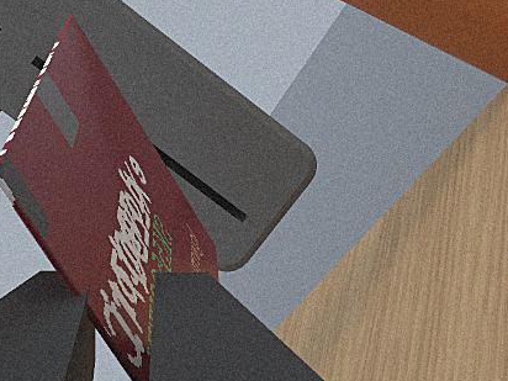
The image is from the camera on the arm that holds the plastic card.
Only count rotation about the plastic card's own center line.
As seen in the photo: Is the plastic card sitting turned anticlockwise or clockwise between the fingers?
anticlockwise
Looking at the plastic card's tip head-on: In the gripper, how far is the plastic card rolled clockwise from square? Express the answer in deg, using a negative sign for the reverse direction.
31
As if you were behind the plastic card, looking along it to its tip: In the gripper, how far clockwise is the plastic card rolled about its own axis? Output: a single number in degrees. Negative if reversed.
-31
